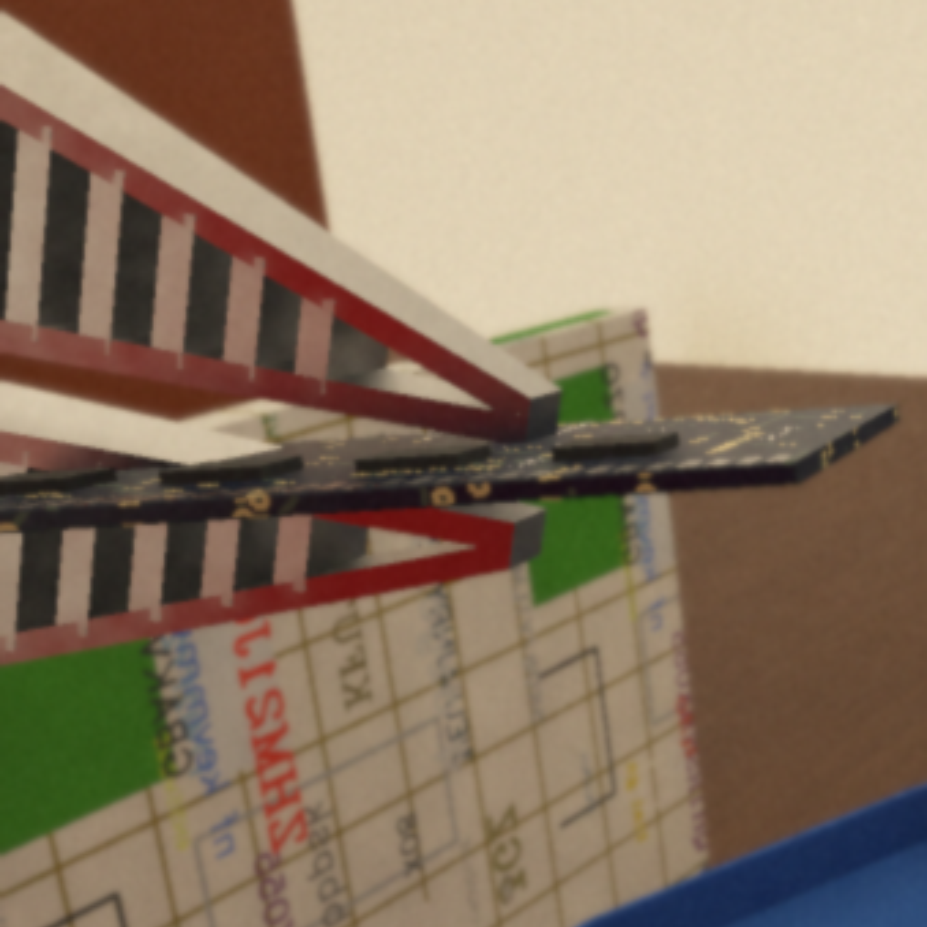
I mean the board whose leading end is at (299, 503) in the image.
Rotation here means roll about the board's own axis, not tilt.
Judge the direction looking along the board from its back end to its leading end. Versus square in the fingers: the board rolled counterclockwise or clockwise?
clockwise

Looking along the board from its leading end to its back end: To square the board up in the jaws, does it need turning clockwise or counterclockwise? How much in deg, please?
clockwise, 14.8°

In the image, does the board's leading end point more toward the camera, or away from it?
toward
